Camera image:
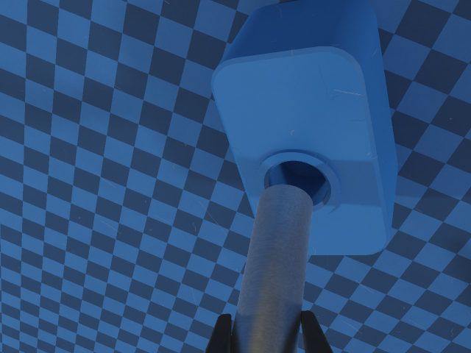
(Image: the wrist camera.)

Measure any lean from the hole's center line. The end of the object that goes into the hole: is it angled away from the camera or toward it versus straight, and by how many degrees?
Toward the camera, 4°

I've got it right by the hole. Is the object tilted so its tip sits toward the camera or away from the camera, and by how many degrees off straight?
Tip toward the camera, 4°

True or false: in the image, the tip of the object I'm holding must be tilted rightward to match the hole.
True

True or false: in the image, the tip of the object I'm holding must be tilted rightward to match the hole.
True

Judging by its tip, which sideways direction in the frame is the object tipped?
Left

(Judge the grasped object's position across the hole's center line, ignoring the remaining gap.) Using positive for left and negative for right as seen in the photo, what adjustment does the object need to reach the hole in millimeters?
-2.2 mm

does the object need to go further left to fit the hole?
no

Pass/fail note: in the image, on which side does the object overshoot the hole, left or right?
Left
